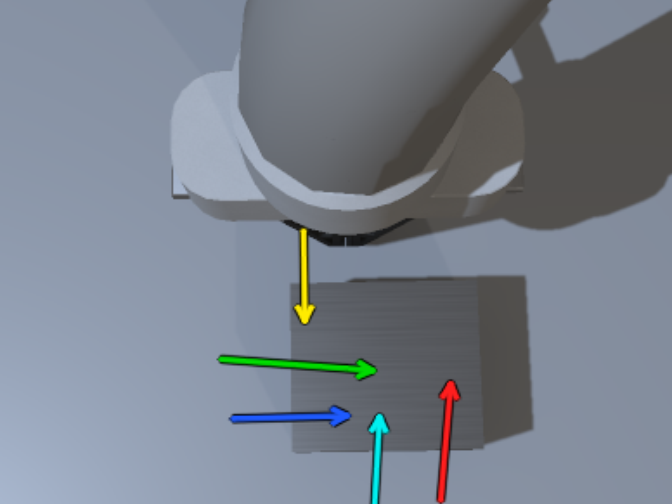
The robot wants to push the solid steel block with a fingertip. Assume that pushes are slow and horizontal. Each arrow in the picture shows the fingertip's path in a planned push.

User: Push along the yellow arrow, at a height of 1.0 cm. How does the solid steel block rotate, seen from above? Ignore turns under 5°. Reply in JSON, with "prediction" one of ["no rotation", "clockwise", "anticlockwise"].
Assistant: {"prediction": "anticlockwise"}
